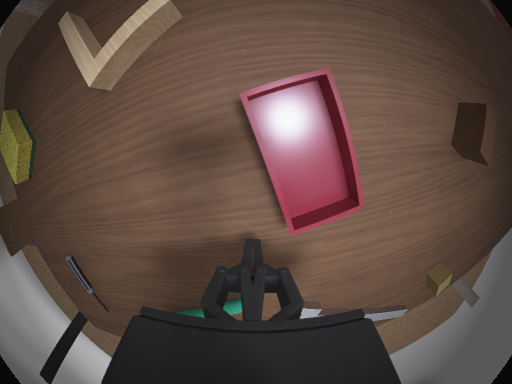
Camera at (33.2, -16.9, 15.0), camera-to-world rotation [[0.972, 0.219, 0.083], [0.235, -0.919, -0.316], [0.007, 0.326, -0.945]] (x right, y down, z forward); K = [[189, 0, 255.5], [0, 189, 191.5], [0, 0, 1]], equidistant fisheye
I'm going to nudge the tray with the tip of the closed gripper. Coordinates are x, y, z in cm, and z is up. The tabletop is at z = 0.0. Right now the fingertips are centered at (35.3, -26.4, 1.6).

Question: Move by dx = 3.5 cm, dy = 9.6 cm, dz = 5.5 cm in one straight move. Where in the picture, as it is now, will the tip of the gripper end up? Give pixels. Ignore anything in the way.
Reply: (368, 160)

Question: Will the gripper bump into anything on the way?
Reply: No

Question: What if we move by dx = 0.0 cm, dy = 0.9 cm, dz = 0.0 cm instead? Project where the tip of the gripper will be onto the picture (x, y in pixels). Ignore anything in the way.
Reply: (255, 238)
